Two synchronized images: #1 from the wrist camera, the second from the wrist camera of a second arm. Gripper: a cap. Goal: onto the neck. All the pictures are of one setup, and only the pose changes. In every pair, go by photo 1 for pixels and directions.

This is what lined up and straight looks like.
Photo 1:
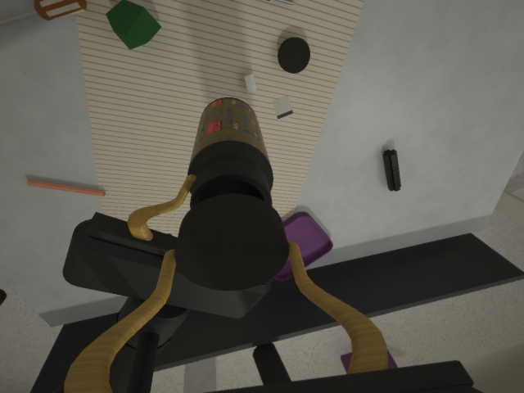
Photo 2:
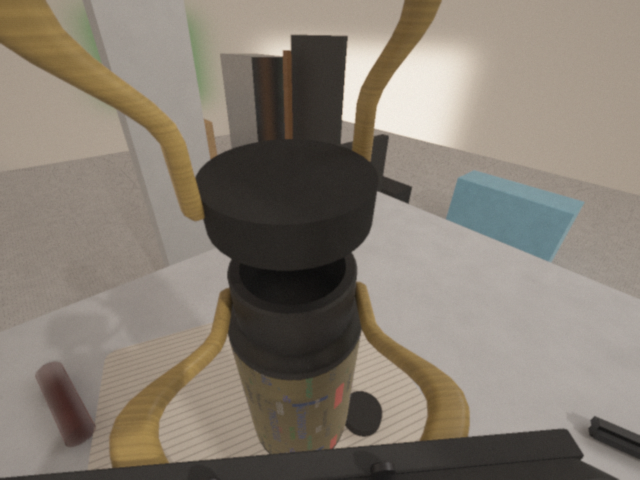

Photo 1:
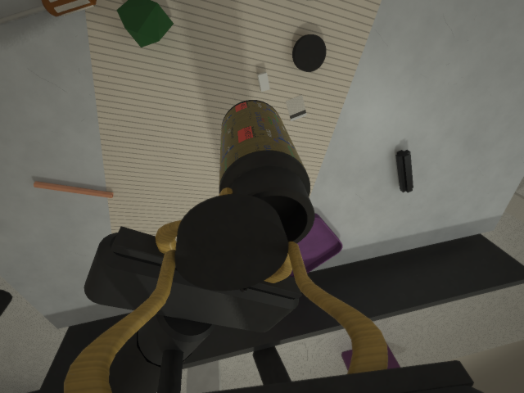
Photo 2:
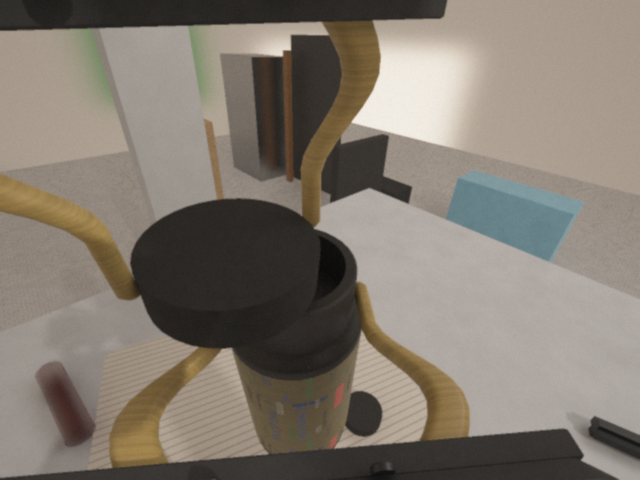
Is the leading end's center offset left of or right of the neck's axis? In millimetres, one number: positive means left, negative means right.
19.6
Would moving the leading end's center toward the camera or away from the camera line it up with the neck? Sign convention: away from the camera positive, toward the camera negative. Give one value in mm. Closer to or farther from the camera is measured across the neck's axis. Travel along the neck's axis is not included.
1.2
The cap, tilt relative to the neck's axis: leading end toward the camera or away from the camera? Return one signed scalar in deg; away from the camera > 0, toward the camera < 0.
0
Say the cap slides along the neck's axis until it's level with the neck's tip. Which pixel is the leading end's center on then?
(231, 227)

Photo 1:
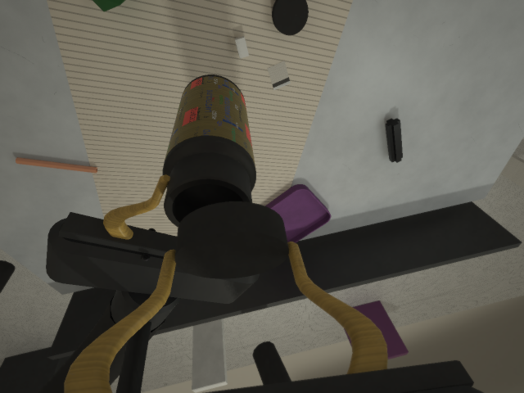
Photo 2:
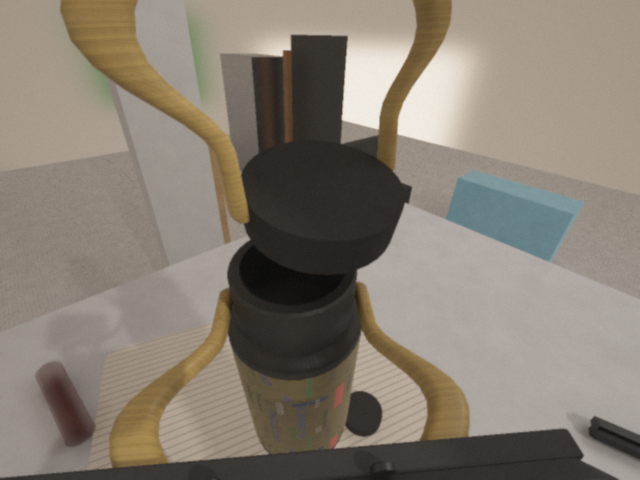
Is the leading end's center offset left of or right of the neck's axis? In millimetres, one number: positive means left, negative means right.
-10.7
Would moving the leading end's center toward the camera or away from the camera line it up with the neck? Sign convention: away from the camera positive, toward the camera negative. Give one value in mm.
1.8
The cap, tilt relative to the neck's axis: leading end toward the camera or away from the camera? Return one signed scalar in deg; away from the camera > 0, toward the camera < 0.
-9
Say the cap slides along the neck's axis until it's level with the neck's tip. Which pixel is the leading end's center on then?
(231, 208)

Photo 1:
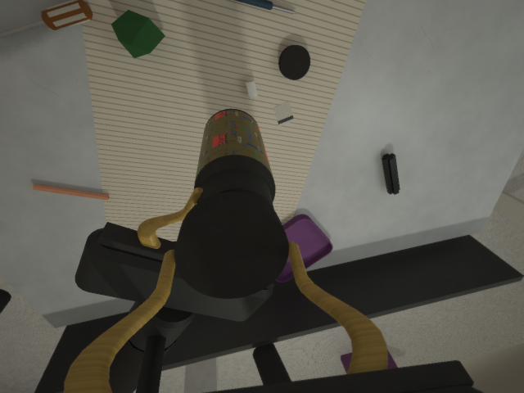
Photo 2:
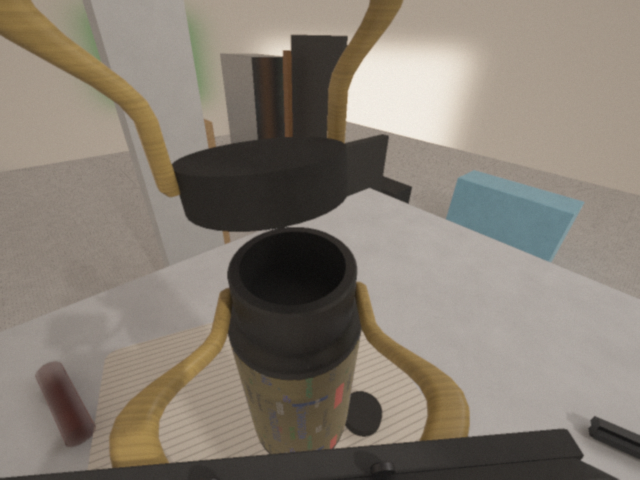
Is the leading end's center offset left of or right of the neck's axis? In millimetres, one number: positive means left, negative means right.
2.7
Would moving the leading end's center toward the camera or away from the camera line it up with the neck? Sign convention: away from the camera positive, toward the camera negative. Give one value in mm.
8.1
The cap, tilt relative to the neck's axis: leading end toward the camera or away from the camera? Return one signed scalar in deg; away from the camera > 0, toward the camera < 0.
12
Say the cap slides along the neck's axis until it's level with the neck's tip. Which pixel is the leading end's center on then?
(231, 208)

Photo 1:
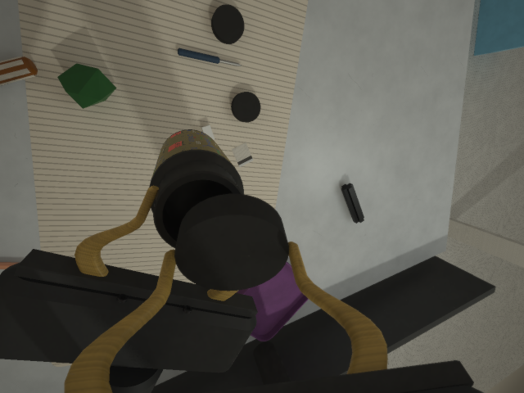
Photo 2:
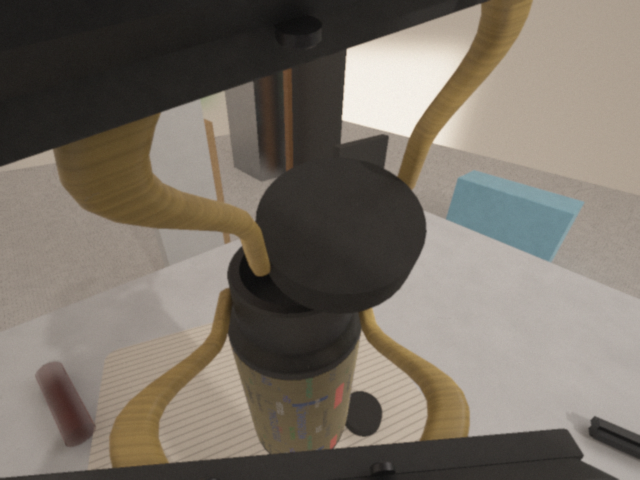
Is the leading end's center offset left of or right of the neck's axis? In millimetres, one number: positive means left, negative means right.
-10.8
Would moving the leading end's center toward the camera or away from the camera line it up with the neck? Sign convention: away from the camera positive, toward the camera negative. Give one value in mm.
-9.7
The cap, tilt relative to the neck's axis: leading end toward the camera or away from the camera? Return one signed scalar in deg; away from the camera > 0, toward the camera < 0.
-13
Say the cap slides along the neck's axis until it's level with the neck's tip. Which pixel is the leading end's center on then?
(229, 225)

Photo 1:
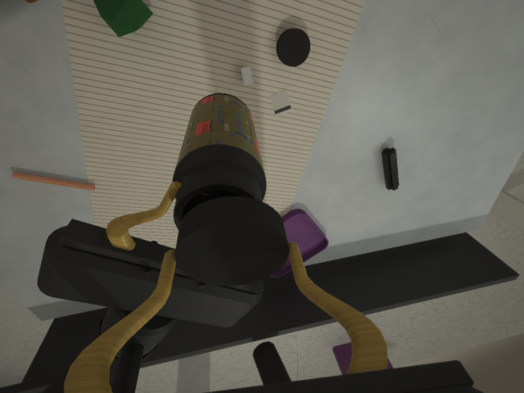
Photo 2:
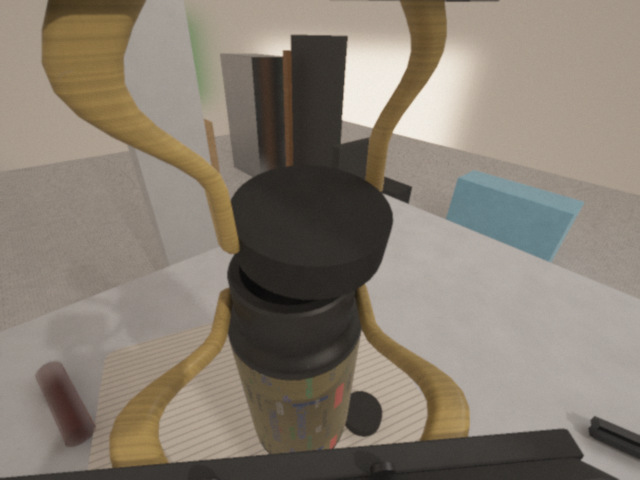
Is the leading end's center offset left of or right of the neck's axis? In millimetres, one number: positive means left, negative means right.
-6.0
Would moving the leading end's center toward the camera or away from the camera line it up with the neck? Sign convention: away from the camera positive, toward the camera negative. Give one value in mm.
-1.0
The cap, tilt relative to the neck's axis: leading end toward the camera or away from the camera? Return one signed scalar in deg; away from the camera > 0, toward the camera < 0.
-5
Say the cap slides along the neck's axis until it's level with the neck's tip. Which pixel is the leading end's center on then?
(232, 220)
